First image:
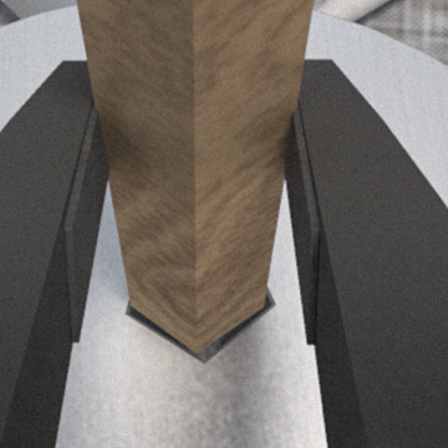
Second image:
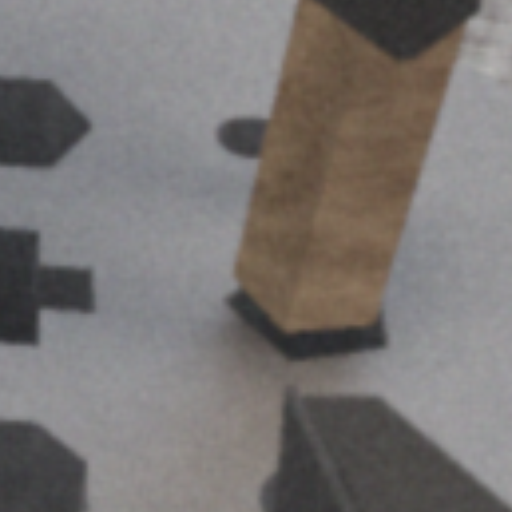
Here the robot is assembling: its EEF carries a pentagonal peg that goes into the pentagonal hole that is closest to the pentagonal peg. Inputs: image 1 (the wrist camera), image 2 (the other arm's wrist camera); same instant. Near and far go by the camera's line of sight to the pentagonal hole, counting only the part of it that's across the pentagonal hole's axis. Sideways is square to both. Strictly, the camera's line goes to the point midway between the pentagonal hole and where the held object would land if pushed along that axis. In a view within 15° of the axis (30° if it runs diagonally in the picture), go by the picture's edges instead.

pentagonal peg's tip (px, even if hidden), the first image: (197, 288)
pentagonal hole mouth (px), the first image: (198, 285)
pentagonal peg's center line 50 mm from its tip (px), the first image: (195, 125)
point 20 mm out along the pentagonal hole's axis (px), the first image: (198, 234)
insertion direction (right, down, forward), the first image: [0.05, 0.46, 0.88]
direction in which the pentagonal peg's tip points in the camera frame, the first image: [0.05, 0.46, 0.88]
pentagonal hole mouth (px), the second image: (311, 307)
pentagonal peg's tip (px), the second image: (307, 293)
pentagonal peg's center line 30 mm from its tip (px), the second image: (362, 93)
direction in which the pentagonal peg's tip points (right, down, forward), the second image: [-0.02, 0.69, 0.72]
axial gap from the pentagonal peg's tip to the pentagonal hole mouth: 2 mm
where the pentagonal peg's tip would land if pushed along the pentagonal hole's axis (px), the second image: (304, 305)
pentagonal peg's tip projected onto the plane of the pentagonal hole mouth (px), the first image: (197, 292)
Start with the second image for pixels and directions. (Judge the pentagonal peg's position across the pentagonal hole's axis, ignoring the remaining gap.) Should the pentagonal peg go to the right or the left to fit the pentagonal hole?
It should go to the right.
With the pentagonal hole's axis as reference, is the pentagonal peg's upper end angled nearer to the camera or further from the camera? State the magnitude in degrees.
0°
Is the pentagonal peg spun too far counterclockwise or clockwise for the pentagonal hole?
Clockwise
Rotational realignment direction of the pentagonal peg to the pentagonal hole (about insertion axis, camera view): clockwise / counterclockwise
counterclockwise
